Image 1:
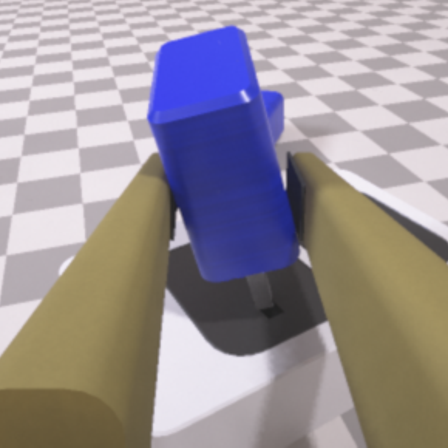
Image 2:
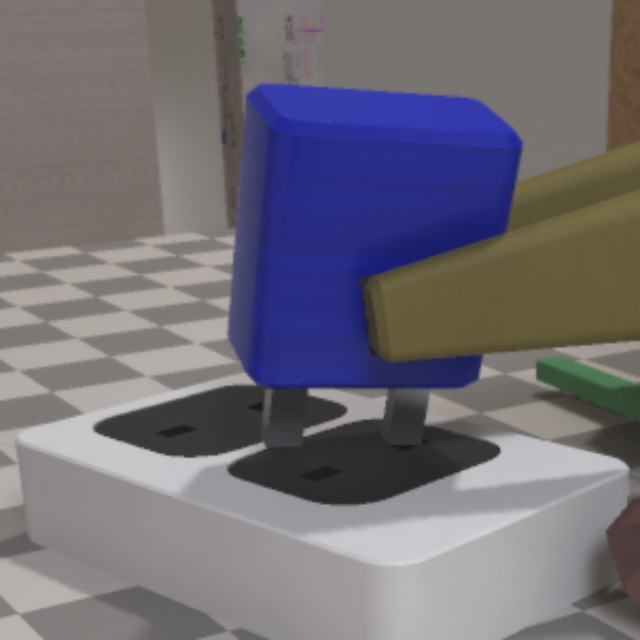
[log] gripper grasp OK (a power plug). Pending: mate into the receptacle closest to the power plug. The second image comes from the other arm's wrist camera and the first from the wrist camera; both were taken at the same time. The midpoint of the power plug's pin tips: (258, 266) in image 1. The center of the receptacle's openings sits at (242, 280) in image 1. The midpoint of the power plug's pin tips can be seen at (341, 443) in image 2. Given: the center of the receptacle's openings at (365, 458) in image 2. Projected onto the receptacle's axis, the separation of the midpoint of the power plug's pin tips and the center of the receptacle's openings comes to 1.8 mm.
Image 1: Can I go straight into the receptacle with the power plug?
No. Tilt the power plug's top 12° to the right and 7° further from the camera, pivoting on its lower end. Turn it 28° anticlockwise, as seen from its top. Move the power plug 4.1 mm to the left and 3.3 mm nearer to the camera. Then push it straight in.

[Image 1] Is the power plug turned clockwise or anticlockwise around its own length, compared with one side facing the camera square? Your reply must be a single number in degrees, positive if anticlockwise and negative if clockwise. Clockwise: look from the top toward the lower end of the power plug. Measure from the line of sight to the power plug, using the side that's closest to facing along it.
-5

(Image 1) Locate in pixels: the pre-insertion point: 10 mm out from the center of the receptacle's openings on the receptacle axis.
(241, 246)

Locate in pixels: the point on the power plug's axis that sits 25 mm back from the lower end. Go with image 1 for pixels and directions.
(235, 186)

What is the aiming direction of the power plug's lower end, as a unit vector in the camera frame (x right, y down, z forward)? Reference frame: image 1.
[0.26, 0.88, 0.39]

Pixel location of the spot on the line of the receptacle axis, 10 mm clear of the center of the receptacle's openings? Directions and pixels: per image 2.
(364, 402)

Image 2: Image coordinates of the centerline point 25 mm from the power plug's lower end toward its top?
(359, 309)

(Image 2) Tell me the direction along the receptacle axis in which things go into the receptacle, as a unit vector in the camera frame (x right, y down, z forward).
[0.01, 0.90, 0.43]

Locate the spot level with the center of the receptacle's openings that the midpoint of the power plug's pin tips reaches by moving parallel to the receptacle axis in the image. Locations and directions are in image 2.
(342, 453)

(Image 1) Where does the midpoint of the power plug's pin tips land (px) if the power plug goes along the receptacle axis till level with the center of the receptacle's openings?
(258, 272)
